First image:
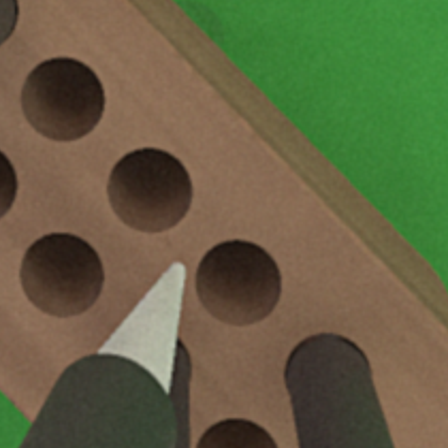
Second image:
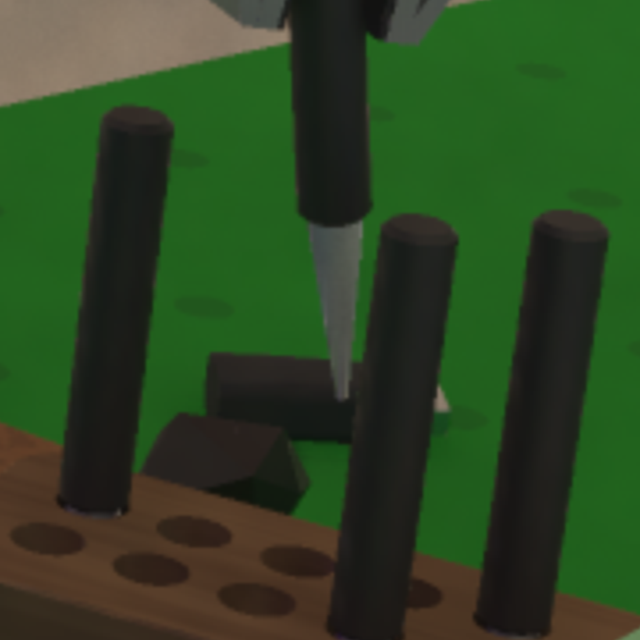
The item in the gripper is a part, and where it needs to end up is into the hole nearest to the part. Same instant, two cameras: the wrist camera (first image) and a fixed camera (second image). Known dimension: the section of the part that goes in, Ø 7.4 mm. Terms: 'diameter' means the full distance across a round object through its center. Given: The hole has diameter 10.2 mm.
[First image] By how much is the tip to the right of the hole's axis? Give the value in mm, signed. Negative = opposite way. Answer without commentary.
3
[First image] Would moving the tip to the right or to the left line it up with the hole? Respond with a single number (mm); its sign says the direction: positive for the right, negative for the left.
-3
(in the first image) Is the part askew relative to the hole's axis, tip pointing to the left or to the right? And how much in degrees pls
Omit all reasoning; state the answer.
Right, 10 deg
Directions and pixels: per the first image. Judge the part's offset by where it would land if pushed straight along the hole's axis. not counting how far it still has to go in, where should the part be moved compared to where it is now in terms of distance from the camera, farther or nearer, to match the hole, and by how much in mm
farther, 1 mm
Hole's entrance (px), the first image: (149, 190)
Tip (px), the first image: (177, 270)
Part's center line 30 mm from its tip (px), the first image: (101, 444)
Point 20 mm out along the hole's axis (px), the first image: (143, 260)
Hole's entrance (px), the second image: (298, 561)
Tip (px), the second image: (342, 397)
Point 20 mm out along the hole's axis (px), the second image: (316, 421)
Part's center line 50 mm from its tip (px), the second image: (327, 40)
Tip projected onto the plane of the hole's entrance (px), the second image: (320, 558)
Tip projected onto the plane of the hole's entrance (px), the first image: (178, 187)
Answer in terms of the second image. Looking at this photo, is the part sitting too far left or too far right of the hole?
It's sitting too far right.
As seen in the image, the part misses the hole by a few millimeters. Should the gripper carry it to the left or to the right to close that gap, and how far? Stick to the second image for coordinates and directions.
To the left, 3 mm
